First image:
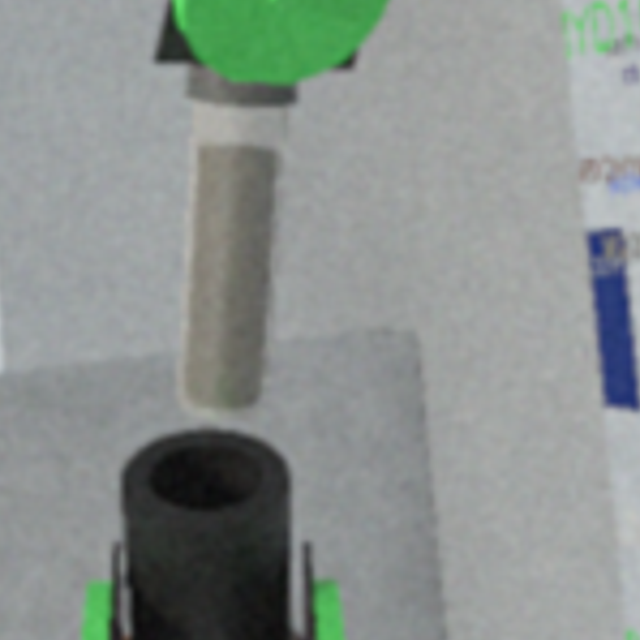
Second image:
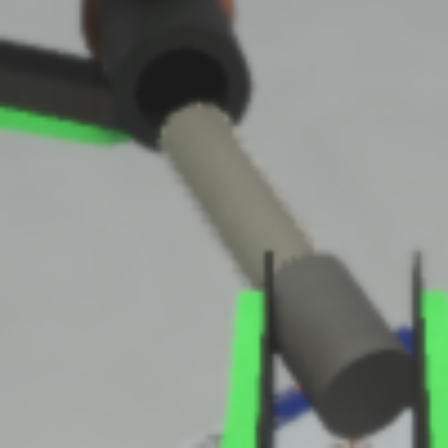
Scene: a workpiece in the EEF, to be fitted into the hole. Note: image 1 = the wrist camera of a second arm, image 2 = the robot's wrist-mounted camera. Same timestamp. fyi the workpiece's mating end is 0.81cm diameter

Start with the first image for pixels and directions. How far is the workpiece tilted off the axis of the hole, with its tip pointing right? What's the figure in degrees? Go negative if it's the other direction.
-5
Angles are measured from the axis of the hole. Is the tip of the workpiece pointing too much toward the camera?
Yes
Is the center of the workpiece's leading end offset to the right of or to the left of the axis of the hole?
right
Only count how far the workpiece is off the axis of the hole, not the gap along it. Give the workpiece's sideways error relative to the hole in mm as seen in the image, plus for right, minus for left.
+2 mm
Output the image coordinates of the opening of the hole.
[205, 476]
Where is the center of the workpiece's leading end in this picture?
[222, 408]
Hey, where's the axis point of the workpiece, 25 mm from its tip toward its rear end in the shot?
[239, 128]
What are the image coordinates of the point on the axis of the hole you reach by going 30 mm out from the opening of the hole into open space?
[194, 173]
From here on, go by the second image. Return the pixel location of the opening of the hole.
[182, 91]
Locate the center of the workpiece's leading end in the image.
[192, 133]
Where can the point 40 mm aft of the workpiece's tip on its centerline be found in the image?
[362, 383]
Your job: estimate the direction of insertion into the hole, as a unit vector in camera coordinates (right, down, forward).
[-0.19, -0.28, 0.94]
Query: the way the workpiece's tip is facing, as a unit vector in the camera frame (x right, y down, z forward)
[-0.41, -0.41, 0.81]
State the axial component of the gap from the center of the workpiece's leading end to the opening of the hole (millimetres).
7 mm
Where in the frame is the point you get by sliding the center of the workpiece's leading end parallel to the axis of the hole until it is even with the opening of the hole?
[183, 106]
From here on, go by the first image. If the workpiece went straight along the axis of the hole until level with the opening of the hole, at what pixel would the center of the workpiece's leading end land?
[224, 472]
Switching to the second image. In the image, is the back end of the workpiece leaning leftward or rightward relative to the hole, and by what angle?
Rightward, 11°
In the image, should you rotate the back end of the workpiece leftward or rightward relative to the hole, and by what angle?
Leftward, 11°
